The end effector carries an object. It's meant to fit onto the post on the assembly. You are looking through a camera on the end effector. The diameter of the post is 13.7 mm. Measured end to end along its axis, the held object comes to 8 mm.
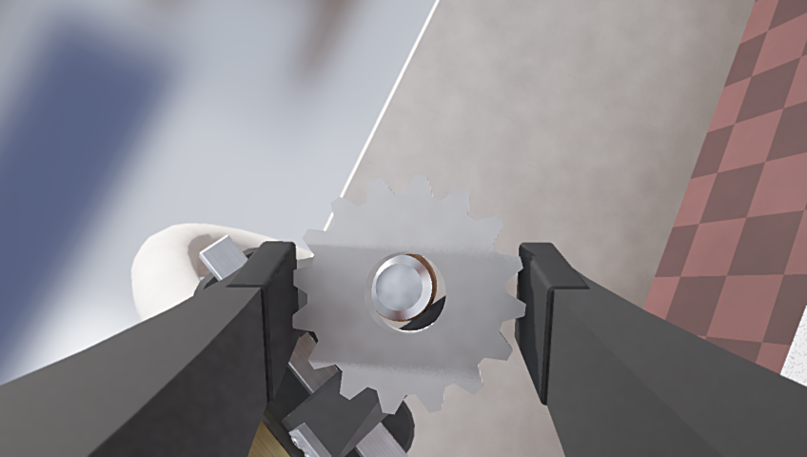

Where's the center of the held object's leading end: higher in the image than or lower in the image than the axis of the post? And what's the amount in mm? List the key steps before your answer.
Leading end at (409, 292), post at (399, 287)
Gap along the axis ≈ 2.5 mm
Pushed straight on, it lands at (409, 291)
Its miss has a component of 4.8 px down in the image
Scale that way ≈ 4.88 px/mm
Offset = 4.8 / 4.88 = 1.0 mm
Answer: 1.0 mm lower
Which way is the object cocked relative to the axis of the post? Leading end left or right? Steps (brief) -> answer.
Leading end at (409, 292)
10 mm back along its center line: (403, 293)
If it were straight, that would be at (409, 293)
The difference has a component of 5.7 px left
At about 5.39 px/mm, that's 5.7 / 5.39 = 1.1 mm
Its back end leans asin(1.1 / 10) = 6° that way, so its leading end points right
Answer: right
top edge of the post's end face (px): (399, 263)
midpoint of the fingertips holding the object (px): (407, 290)
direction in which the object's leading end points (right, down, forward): [0.11, 0.08, 0.99]
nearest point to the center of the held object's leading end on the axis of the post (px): (398, 287)
